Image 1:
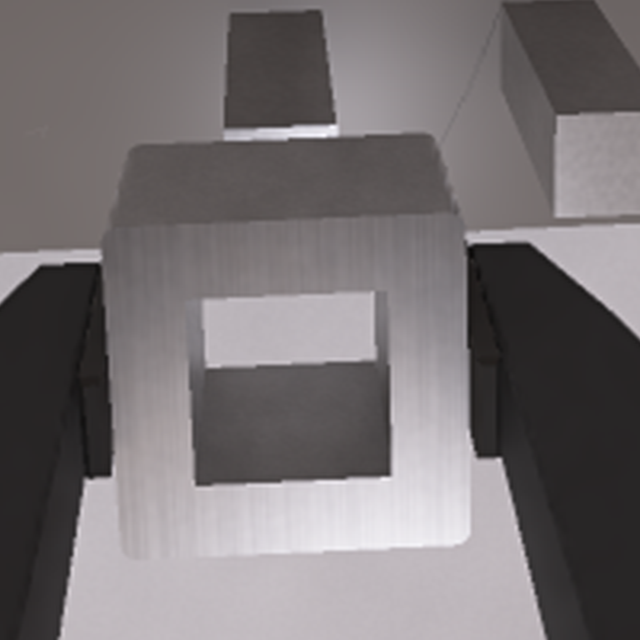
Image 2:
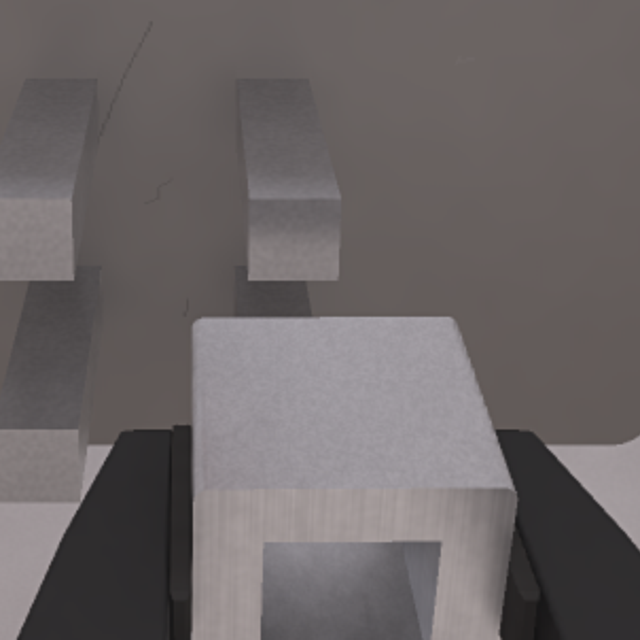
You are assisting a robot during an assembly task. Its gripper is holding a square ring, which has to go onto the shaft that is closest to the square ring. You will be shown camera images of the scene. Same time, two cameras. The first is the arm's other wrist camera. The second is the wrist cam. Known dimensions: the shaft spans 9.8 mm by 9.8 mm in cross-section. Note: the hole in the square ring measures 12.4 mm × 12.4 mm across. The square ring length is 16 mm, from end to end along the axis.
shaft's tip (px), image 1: (282, 179)
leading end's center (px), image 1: (287, 284)
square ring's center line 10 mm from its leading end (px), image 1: (289, 346)
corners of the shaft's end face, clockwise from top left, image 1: (223, 130), (336, 125), (339, 228), (228, 233)
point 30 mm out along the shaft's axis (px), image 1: (289, 371)
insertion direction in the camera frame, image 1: [-0.04, -0.28, 0.96]
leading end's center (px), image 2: (319, 418)
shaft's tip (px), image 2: (294, 240)
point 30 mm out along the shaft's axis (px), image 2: (332, 461)
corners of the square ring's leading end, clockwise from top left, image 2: (191, 315), (457, 313), (436, 513), (191, 514)
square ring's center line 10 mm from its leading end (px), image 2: (336, 526)
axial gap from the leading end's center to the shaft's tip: 23 mm
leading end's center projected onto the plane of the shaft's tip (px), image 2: (293, 261)
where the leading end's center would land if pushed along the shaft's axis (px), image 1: (282, 153)

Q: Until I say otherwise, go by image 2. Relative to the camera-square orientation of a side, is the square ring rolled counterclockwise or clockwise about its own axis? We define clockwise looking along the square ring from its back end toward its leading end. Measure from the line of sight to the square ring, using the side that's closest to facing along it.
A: clockwise

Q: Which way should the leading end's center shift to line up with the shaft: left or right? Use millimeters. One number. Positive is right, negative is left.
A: 1

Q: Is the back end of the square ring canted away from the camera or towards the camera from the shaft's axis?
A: away

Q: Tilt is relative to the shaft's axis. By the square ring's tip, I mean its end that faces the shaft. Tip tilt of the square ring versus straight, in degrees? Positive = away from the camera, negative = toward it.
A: -5.7°

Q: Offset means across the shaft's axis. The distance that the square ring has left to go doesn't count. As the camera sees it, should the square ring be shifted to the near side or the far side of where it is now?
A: the near side

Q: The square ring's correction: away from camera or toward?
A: Toward the camera.
